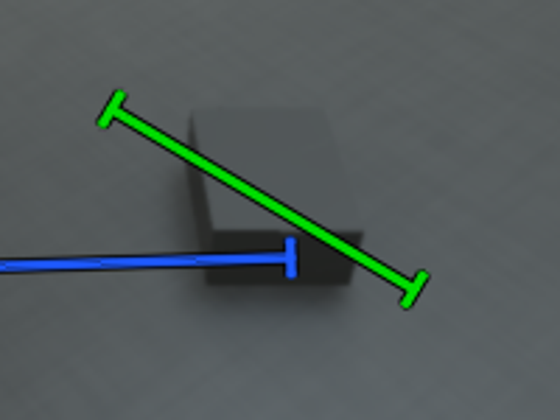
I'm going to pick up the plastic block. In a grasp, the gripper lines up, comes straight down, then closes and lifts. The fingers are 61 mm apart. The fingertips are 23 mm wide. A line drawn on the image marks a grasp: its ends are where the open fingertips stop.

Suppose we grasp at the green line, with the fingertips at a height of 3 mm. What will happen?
It's held firmly, and lifts cleanly.
